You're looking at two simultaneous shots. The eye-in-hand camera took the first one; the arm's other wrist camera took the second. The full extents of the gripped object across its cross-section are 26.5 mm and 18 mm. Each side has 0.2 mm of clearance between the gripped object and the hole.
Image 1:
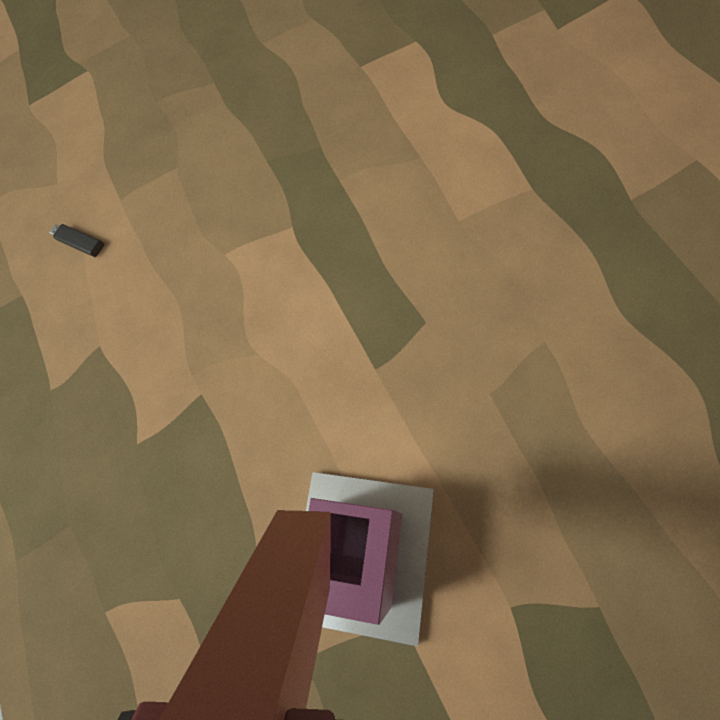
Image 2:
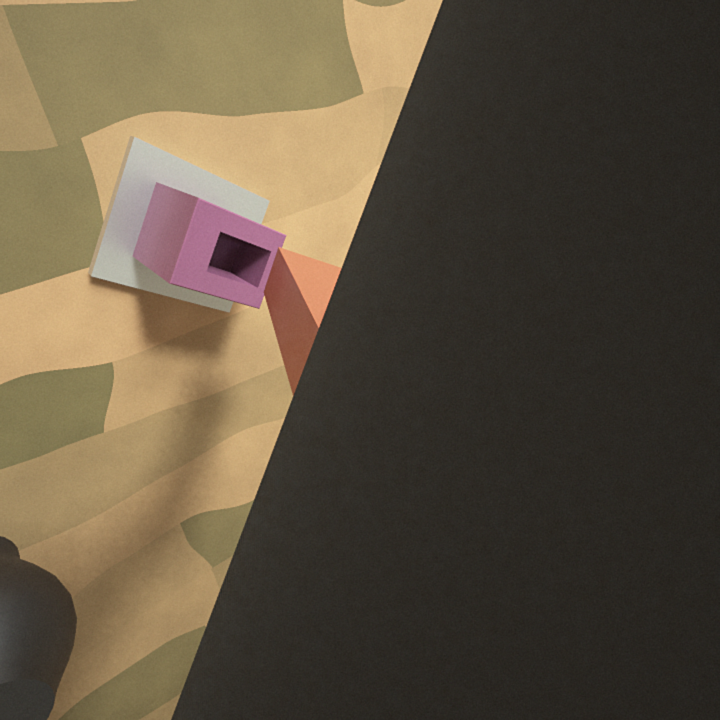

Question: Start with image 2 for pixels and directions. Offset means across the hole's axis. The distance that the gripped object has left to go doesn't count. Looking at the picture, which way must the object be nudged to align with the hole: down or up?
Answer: Down
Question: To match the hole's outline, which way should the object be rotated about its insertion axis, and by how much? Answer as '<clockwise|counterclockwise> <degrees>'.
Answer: clockwise 5
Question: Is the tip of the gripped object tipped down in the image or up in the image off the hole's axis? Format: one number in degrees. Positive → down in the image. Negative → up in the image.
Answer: -11
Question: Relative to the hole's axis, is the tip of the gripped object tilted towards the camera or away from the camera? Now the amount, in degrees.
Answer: 21° away
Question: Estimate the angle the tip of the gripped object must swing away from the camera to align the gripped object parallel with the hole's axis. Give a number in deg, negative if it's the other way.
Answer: -21
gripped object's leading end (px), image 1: (303, 549)
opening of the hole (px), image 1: (344, 548)
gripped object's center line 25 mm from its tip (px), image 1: (290, 588)
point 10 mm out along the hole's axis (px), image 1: (339, 548)
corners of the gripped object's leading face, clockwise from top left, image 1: (277, 510), (330, 511), (329, 588), (277, 586)
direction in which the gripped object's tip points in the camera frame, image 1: [0.04, -0.07, 1.00]
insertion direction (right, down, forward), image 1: [0.16, 0.32, 0.93]
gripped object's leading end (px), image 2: (304, 280)
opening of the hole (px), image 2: (239, 261)
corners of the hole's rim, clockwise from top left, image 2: (220, 231), (271, 251), (257, 288), (206, 271)
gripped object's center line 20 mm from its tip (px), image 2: (313, 296)
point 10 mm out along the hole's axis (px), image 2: (250, 266)
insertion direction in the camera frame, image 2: [-0.62, -0.37, 0.69]
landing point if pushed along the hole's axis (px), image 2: (244, 251)
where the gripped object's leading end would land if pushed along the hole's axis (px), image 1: (334, 545)
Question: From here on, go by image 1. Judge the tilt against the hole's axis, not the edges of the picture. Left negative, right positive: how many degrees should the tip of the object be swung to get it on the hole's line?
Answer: 6°
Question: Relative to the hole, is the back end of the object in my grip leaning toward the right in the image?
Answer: Yes
